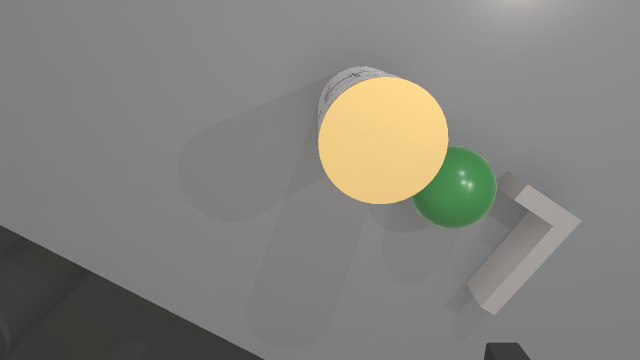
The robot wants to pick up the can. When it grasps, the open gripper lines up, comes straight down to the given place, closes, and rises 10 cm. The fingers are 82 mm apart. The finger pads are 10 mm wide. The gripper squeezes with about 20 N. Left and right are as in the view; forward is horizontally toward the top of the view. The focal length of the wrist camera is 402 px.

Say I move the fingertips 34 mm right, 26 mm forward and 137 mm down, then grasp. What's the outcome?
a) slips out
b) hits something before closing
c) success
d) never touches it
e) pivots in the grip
c

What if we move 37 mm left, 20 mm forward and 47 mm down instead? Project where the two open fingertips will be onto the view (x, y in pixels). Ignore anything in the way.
(87, 210) and (328, 210)

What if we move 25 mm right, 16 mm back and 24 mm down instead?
(266, 342) and (527, 342)
